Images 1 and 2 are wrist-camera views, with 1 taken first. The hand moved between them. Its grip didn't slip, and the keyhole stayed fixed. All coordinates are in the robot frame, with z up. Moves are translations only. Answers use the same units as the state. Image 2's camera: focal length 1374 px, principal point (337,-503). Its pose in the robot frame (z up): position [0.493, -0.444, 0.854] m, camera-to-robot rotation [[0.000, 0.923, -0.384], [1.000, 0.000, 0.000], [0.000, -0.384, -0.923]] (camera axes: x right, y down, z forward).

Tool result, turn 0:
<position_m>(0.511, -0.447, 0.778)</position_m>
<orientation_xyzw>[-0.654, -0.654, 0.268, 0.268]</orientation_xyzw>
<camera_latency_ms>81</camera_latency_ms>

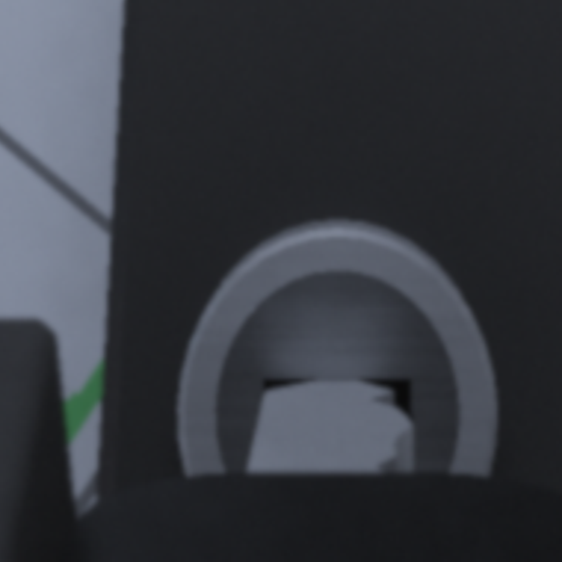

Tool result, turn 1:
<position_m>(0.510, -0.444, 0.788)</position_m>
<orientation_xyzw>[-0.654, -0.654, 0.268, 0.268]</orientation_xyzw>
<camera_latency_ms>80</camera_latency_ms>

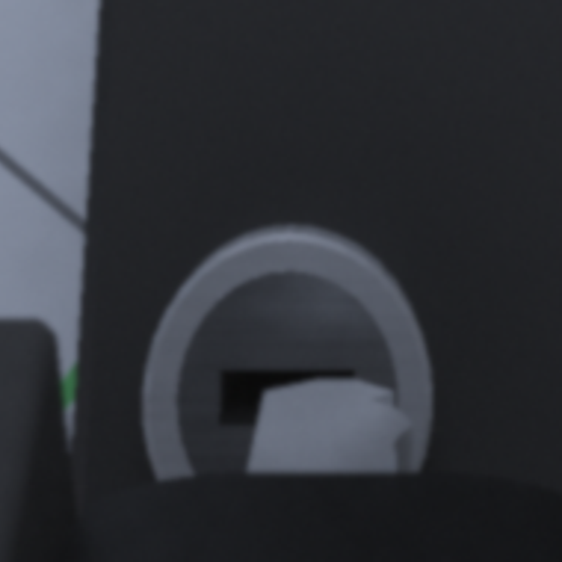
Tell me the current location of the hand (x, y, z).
(0.510, -0.444, 0.788)
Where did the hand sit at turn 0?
(0.511, -0.447, 0.778)
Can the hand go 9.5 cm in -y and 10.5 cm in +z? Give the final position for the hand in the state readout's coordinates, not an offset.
(0.510, -0.539, 0.893)
